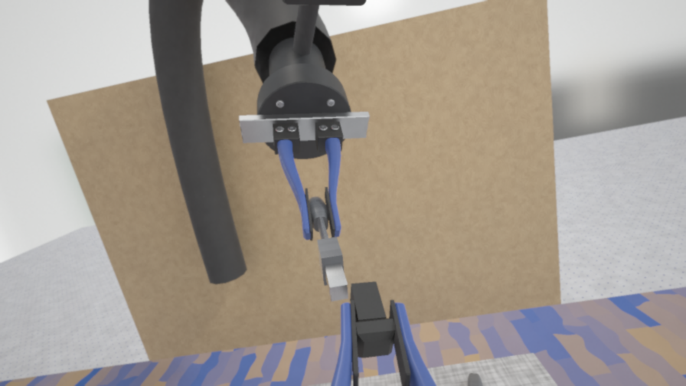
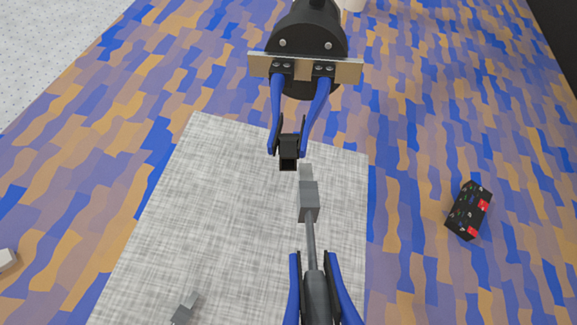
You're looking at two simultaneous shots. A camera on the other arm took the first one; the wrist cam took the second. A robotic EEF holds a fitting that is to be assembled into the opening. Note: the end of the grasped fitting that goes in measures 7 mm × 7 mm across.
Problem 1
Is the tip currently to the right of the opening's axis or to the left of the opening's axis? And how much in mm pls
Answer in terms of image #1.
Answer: 9.1 mm left

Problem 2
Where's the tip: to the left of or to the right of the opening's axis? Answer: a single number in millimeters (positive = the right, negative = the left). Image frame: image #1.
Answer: -9.1

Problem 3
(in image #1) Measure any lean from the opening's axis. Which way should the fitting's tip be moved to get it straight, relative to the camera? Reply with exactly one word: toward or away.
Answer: away

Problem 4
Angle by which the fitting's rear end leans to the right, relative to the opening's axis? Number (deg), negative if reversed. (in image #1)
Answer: -4.3

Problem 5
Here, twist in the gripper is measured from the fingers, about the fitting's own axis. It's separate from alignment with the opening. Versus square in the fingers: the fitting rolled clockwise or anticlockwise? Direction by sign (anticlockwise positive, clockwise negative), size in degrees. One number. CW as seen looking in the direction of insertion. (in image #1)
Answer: -3.8
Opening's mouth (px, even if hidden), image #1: (362, 291)
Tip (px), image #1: (339, 293)
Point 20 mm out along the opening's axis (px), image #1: (354, 254)
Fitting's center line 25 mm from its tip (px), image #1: (329, 257)
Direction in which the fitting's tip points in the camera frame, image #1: [0.18, 0.38, -0.91]
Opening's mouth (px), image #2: (288, 164)
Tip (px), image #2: (304, 167)
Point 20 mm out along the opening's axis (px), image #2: (287, 189)
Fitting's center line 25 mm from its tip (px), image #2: (307, 206)
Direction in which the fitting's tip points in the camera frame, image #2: [-0.03, -0.74, 0.67]
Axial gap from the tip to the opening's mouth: 1.0 mm
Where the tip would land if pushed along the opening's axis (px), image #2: (304, 166)
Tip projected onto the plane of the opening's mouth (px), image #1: (339, 295)

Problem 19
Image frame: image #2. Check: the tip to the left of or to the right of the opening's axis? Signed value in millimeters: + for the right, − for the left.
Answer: +9.0

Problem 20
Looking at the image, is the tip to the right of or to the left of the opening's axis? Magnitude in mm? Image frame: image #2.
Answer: 9.0 mm right

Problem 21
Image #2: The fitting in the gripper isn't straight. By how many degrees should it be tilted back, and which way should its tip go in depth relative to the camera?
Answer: 11.1°, tip away from the camera
